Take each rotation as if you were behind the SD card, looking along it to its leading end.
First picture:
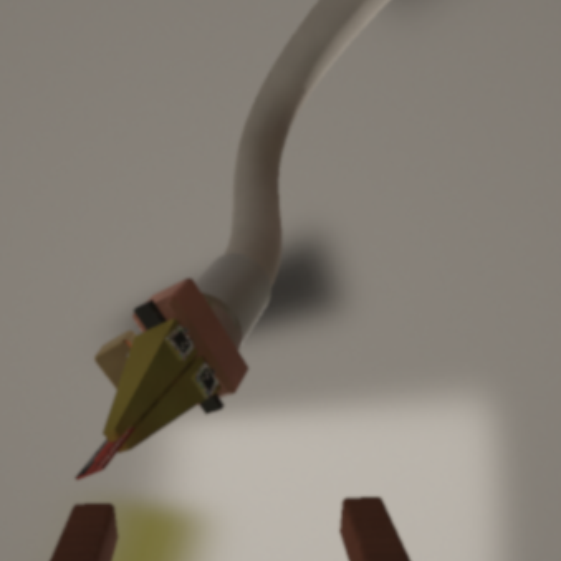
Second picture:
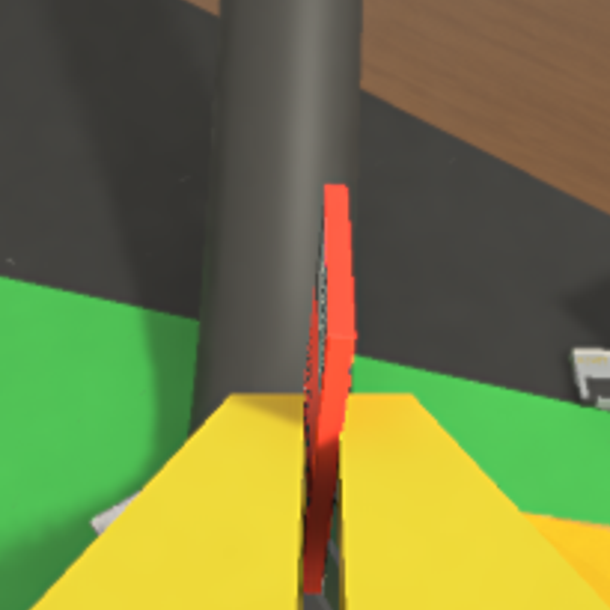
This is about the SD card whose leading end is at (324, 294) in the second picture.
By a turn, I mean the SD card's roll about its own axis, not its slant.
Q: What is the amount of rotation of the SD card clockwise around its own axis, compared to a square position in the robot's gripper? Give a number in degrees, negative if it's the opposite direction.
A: 6

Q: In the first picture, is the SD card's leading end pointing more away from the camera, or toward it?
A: Toward

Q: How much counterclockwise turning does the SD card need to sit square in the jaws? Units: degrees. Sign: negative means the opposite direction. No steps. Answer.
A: 6

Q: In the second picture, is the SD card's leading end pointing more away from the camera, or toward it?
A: Away
